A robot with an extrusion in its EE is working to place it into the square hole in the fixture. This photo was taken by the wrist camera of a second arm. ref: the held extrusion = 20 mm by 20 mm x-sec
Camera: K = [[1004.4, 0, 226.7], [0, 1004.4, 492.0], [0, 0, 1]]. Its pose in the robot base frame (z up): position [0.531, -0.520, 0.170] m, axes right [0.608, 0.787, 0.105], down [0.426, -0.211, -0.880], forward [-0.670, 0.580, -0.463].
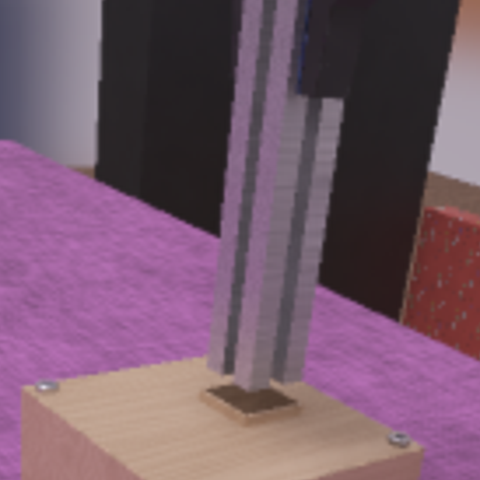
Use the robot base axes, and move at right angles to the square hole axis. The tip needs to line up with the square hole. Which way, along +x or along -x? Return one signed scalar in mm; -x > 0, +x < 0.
0.0

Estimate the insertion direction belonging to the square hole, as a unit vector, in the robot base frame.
[0.00, 0.00, -1.00]

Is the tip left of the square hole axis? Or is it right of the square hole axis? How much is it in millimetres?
0.0 mm

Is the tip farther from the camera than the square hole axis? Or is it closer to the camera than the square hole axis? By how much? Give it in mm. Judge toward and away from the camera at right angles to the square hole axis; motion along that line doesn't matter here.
Can't tell exactly from this view: probably between 6.0 mm closer and 6.0 mm farther. A closer look or another angle would help.

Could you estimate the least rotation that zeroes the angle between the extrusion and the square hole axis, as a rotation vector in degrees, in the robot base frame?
[0, 0, 0]

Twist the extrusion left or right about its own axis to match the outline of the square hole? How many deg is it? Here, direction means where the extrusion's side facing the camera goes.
0°
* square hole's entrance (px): (251, 396)
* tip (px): (254, 374)
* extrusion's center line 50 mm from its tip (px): (275, 201)
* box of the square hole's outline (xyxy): [203, 379, 299, 414]
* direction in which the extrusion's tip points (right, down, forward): [-0.11, 0.88, 0.46]
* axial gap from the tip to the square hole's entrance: 7.0 mm
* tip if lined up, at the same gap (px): (254, 374)
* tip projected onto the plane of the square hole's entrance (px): (251, 396)
